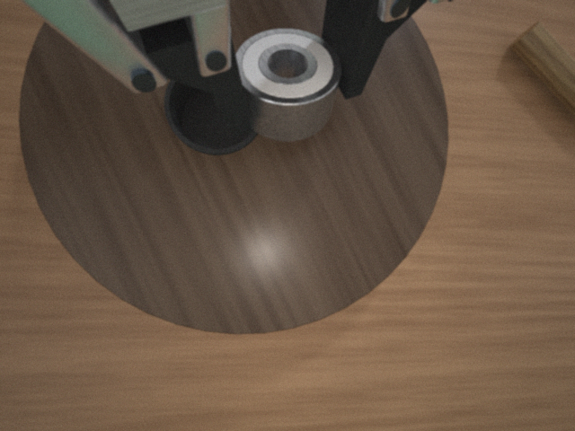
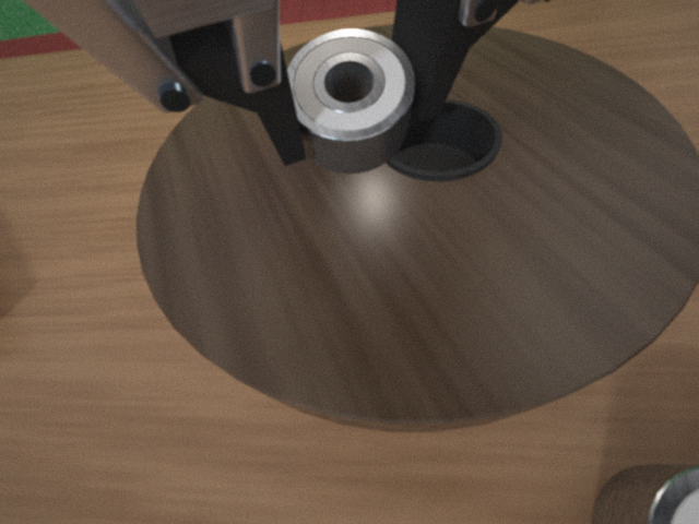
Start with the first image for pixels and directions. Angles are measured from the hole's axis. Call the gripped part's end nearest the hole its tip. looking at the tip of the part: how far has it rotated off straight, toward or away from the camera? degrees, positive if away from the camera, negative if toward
-19.5°
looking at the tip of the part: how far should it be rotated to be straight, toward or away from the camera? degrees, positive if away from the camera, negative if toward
+19.5°
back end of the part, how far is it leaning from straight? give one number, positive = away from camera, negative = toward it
+19.5°
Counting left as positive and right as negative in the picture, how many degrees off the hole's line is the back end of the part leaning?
2.6°
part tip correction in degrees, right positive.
-2.6
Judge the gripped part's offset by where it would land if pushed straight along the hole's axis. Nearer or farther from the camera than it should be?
nearer
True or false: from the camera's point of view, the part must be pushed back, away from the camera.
True
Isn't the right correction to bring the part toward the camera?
No
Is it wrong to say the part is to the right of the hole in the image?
No
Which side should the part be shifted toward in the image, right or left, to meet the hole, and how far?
Left, 25.8 mm
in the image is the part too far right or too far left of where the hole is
too far right
